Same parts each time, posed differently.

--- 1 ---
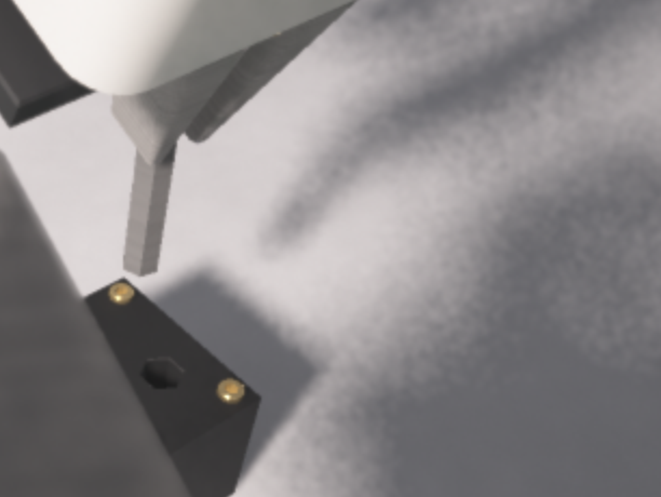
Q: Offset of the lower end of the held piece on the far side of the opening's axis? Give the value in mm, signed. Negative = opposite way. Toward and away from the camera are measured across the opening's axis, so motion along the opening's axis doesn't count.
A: +8.4

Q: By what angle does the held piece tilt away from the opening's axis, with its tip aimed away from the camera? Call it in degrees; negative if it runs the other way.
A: -1
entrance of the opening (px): (162, 373)
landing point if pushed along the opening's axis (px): (130, 344)

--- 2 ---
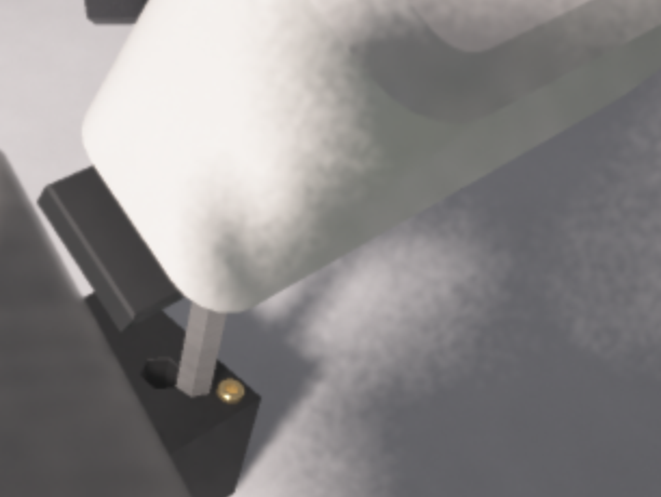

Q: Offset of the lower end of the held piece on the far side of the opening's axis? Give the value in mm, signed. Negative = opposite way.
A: -1.7

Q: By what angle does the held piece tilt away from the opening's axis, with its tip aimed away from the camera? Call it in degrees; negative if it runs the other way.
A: -3
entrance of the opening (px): (162, 373)
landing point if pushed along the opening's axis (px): (193, 384)

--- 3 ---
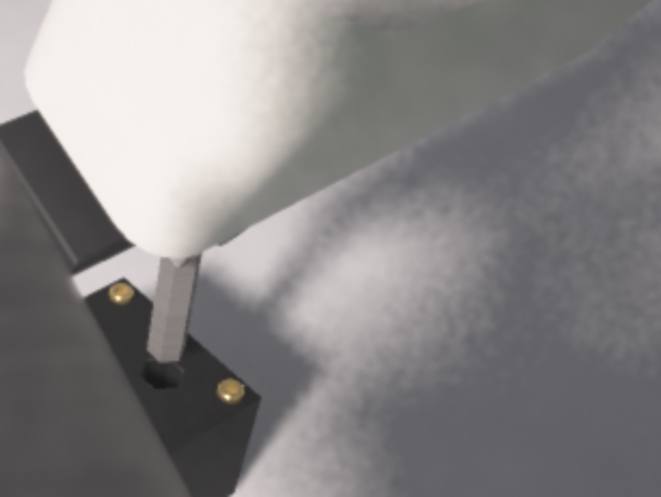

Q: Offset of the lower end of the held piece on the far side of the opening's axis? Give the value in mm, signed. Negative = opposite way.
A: 0.0

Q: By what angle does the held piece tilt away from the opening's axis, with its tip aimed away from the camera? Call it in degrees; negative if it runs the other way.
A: 0
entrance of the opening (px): (162, 373)
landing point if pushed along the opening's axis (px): (162, 373)

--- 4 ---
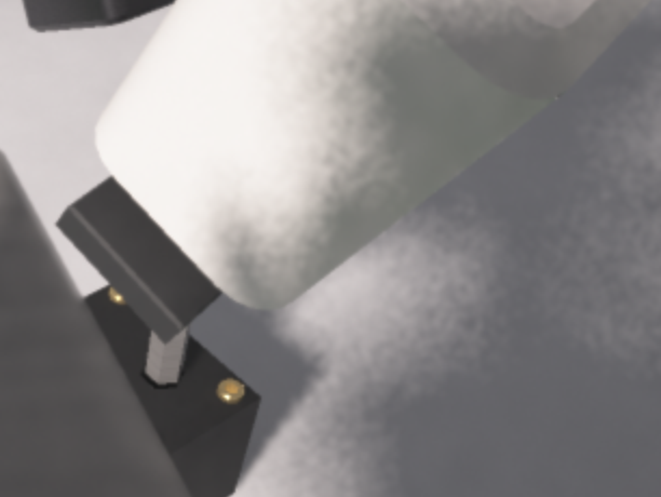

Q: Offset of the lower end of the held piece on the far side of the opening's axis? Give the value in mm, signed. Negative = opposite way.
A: -0.3

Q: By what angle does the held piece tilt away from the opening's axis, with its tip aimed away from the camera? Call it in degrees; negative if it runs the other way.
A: 0
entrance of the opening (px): (162, 373)
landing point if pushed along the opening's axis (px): (163, 374)

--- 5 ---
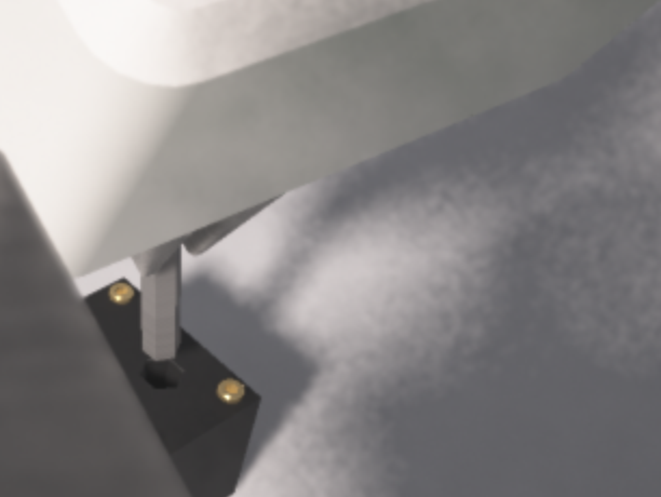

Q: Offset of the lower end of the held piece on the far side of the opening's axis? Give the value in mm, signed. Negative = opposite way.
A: +1.2

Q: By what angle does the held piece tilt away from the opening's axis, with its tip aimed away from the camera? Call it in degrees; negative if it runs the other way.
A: +6
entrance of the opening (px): (162, 373)
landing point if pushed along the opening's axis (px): (157, 368)

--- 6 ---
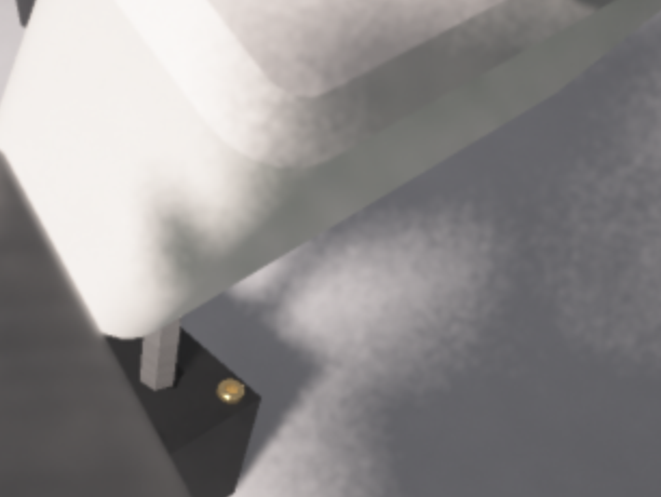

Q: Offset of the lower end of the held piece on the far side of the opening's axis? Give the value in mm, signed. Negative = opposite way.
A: -2.0

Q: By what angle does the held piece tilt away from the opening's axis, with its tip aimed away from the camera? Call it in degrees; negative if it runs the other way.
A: +2
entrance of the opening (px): (162, 373)
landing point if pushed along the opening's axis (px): (157, 378)

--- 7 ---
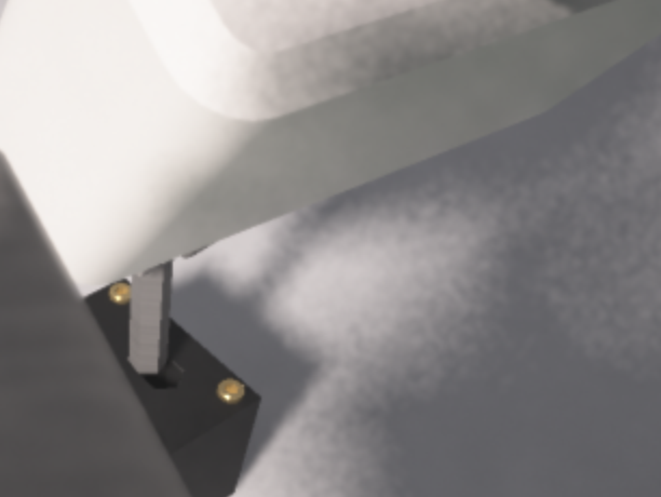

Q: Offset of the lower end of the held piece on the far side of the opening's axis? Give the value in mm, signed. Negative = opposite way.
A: +0.7

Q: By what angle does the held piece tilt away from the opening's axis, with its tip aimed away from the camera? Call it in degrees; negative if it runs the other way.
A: -3
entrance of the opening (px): (162, 373)
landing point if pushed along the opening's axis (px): (146, 368)

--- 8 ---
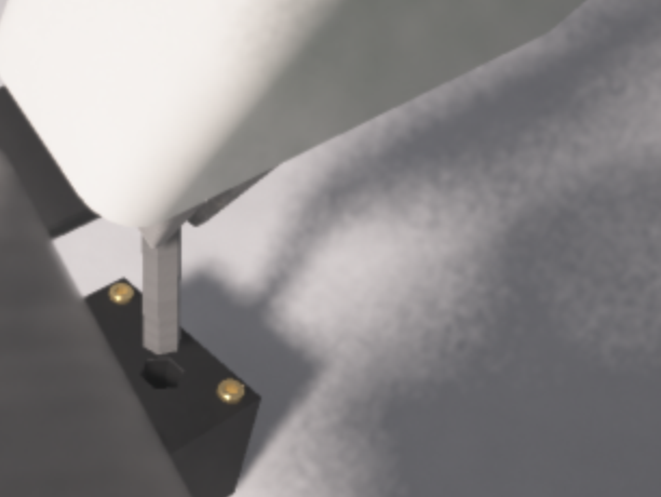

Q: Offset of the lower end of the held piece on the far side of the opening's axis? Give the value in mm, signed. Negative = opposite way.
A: +1.2

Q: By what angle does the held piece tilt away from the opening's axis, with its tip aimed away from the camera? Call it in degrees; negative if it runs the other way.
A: -5
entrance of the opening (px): (162, 373)
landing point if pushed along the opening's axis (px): (157, 368)
